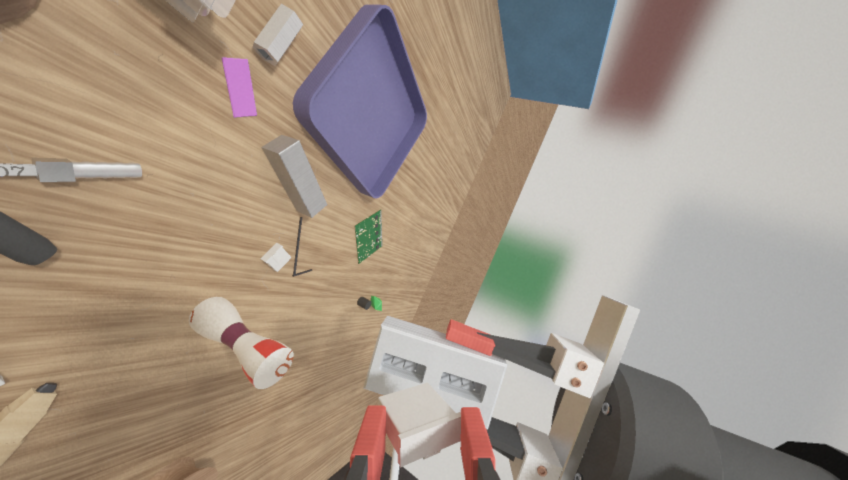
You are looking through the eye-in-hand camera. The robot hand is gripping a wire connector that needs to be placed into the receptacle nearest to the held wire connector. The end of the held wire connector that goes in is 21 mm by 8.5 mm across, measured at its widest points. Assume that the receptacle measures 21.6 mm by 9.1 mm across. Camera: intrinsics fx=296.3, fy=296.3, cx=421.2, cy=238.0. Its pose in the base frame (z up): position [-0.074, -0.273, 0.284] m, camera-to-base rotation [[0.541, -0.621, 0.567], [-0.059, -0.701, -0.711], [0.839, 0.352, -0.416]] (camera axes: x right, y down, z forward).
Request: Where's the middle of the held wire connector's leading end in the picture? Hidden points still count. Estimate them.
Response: [403, 399]
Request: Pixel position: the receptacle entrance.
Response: [402, 368]
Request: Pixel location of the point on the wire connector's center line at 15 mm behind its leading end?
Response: [422, 425]
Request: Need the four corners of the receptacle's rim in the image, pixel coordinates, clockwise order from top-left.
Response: [384, 352], [427, 366], [422, 384], [378, 370]
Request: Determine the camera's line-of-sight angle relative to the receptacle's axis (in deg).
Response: 26°
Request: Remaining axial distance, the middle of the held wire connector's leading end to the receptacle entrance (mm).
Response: 29 mm
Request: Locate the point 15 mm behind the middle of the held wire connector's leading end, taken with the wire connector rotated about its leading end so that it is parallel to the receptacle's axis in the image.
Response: [397, 425]
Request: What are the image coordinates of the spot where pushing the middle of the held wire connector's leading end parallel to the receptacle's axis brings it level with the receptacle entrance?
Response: [412, 364]
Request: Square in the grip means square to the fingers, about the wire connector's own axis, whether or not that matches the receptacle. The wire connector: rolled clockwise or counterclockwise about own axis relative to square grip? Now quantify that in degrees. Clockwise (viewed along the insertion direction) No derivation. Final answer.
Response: clockwise, 1°
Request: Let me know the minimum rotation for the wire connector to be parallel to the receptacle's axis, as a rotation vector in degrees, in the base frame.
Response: [-23, -24, 6]
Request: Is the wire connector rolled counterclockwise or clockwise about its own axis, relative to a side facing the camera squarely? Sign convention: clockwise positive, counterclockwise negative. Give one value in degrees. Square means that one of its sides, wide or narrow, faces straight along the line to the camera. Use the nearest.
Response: 32
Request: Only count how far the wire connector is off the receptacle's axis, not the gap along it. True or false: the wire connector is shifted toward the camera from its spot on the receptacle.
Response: True
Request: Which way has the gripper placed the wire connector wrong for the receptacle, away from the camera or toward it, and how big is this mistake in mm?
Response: Toward the camera, 3 mm.
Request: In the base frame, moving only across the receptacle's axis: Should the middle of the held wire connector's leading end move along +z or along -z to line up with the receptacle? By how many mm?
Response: -z, 3 mm
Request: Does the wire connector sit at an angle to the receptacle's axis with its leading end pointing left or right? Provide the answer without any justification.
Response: left
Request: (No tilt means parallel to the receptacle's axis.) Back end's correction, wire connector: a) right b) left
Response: b
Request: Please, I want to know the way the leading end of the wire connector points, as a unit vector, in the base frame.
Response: [0.30, -0.51, -0.80]
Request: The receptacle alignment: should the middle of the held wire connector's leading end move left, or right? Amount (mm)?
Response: left, 4 mm
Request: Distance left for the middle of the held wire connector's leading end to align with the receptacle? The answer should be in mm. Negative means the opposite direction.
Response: 4
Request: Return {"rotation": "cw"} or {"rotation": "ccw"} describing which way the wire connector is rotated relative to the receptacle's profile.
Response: {"rotation": "ccw"}
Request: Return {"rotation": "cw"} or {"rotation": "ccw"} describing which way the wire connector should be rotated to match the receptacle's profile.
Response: {"rotation": "cw"}
